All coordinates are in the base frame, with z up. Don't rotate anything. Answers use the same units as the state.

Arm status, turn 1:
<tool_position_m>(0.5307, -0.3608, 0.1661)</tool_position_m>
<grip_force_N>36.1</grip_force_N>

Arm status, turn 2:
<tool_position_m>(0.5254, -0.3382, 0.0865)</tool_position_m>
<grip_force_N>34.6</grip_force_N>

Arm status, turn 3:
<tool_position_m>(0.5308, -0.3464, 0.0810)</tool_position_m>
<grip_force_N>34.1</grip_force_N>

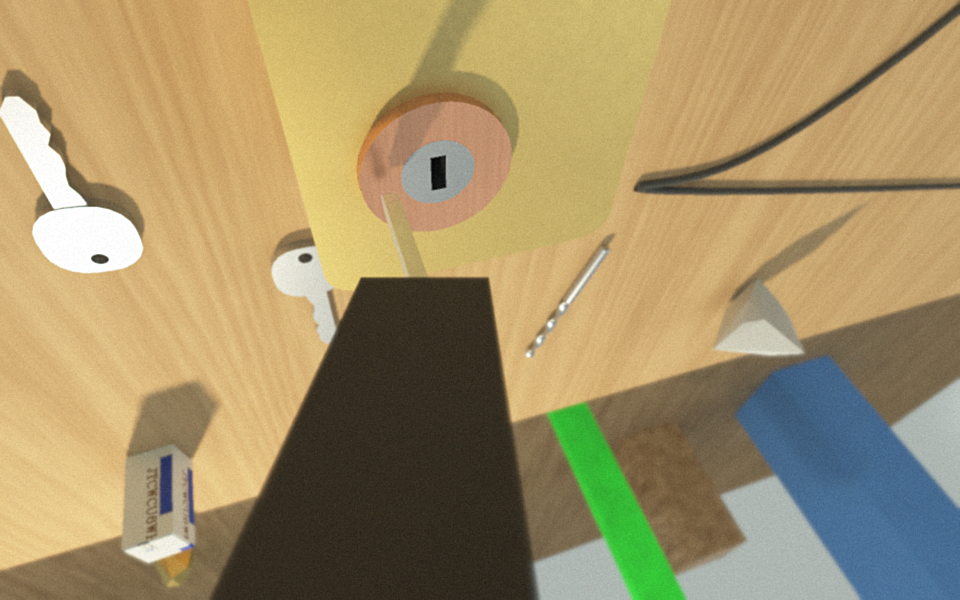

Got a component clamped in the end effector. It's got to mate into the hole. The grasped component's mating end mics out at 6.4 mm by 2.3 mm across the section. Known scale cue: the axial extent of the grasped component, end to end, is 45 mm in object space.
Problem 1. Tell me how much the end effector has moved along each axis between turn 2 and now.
(0.0054, -0.0082, -0.0055)
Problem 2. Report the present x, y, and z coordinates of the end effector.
(0.5308, -0.3464, 0.0810)
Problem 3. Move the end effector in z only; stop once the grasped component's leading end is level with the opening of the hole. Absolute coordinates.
(0.5308, -0.3464, 0.0778)
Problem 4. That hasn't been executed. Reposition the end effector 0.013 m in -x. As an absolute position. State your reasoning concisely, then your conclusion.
Now at (0.5308, -0.3464, 0.0810)
Move by (-0.0130, 0.0000, 0.0000)
x: 0.5308 - 0.0130 = 0.5178
y: -0.3464 + 0.0000 = -0.3464
z: 0.0810 + 0.0000 = 0.0810
Answer: (0.5178, -0.3464, 0.0810)
